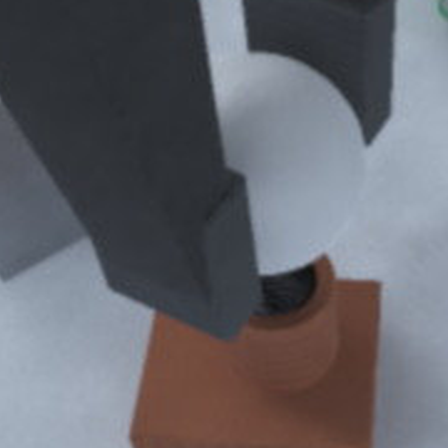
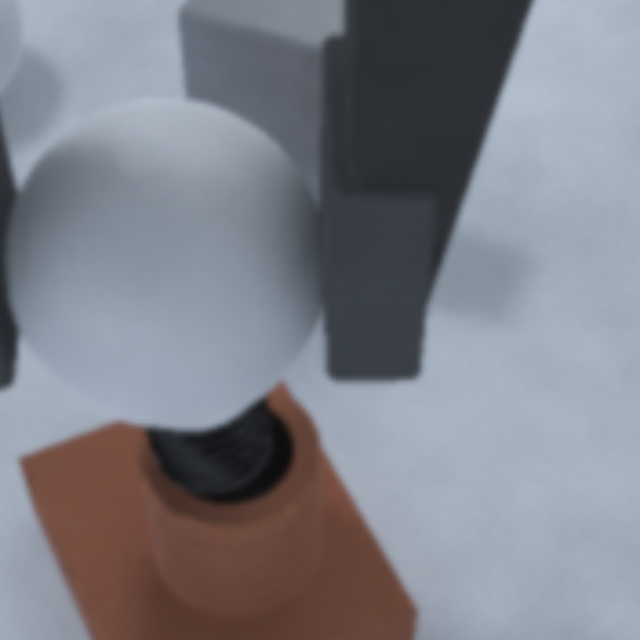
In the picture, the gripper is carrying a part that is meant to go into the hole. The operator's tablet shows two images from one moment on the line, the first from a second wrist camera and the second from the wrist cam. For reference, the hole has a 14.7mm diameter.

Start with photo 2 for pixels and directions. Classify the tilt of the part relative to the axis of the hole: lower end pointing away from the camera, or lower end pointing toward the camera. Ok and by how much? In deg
away, 3°
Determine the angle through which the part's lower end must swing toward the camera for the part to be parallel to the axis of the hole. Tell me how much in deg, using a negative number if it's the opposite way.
+3
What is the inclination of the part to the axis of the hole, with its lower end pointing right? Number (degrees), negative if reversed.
+5
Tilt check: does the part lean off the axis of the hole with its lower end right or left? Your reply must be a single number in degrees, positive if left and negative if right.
-5
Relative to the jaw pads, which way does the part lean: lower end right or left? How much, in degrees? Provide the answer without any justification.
right, 4°
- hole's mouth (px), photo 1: [273, 280]
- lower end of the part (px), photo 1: [270, 281]
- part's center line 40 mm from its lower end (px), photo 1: [252, 126]
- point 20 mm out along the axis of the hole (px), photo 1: [264, 202]
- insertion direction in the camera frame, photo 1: [0.01, 0.54, 0.84]
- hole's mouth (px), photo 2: [230, 450]
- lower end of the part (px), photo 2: [213, 443]
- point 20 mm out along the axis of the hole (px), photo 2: [220, 336]
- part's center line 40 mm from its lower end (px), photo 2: [151, 205]
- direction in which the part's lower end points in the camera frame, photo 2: [0.09, 0.48, 0.87]
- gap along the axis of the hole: 2.0 mm
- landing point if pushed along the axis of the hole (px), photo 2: [215, 453]
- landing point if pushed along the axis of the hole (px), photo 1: [270, 288]
